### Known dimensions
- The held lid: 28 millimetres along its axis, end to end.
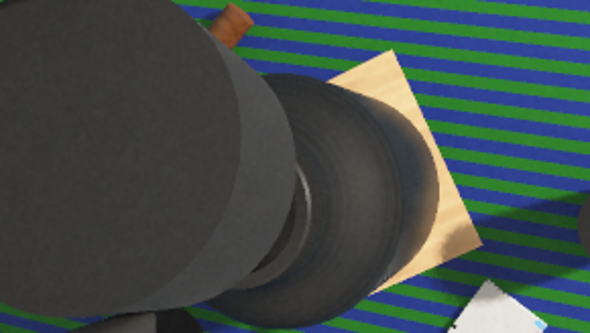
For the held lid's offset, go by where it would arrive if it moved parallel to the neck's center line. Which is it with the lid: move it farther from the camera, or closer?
Move it farther from the camera, 13.6 mm.
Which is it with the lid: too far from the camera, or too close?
Too close to the camera, 13.6 mm.
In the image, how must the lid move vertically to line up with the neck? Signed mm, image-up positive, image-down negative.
-8.0 mm
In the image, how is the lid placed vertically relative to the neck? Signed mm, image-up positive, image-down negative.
+8.0 mm
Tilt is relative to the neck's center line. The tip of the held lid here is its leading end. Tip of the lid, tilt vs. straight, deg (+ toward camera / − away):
-3.5°
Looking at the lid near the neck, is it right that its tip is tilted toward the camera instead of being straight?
No
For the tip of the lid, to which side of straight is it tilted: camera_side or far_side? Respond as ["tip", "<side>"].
["tip", "far_side"]
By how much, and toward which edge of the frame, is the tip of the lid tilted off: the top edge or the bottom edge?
7.1° toward the bottom edge
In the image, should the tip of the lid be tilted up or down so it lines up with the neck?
up
